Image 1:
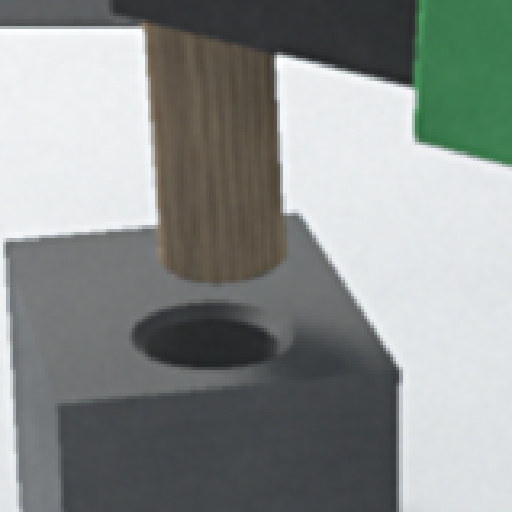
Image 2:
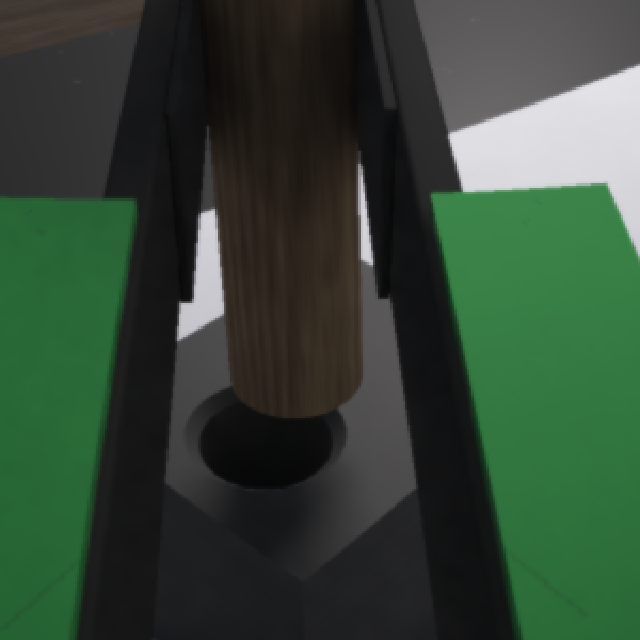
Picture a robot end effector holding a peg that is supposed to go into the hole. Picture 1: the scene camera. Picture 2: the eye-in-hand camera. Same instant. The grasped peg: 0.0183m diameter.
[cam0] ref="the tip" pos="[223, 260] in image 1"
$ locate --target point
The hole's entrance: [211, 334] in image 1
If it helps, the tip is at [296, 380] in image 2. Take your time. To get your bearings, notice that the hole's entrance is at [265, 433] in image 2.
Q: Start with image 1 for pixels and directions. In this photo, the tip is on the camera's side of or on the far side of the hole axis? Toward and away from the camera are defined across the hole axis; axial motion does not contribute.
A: Far side
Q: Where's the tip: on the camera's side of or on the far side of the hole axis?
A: Far side
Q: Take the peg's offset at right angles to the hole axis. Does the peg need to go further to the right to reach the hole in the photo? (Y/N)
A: N
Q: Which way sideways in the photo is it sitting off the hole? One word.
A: right
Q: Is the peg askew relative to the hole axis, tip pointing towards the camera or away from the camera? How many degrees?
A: 0°
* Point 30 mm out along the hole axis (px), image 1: [207, 139]
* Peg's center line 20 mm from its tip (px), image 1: [215, 130]
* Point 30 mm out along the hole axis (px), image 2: [258, 270]
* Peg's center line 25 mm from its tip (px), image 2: [289, 234]
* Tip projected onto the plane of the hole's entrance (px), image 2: [297, 428]
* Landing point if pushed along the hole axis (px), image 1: [224, 321]
